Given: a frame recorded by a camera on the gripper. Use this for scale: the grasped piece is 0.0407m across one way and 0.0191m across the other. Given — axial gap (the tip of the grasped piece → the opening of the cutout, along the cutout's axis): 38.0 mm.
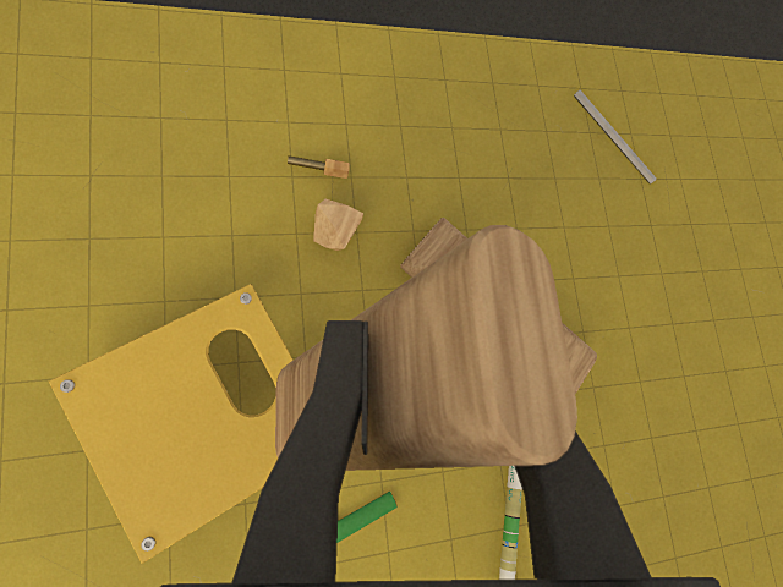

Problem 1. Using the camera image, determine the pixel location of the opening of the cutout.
[242, 371]
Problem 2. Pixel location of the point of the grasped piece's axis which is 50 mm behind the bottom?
[351, 396]
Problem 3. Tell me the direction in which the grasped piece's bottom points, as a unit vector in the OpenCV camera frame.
[-0.46, 0.31, 0.83]
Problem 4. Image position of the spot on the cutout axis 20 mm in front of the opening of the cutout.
[240, 368]
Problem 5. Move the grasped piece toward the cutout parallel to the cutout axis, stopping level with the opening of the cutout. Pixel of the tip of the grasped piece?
[294, 412]
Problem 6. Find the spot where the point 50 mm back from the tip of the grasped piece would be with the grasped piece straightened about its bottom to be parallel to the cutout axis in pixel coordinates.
[311, 419]
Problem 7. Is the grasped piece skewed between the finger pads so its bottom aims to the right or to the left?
Left
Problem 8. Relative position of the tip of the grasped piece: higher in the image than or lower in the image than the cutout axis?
Lower
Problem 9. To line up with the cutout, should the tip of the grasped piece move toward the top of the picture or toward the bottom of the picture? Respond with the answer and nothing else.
Up
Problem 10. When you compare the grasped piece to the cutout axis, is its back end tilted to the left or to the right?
Right
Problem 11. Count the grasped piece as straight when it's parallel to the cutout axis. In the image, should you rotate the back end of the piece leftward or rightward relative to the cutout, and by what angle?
Leftward, 13°
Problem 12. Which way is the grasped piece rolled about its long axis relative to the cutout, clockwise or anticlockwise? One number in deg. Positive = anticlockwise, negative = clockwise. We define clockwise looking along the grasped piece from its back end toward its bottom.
-30
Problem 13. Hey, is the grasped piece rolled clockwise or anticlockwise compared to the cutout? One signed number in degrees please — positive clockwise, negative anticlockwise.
30
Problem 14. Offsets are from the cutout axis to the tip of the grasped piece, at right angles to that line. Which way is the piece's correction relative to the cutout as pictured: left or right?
Left
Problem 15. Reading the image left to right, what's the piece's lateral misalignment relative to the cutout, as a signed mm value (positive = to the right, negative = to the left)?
+23.7 mm
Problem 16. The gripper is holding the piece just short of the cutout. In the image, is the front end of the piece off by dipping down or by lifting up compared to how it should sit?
down
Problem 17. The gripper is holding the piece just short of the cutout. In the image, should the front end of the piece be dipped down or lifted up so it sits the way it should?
up
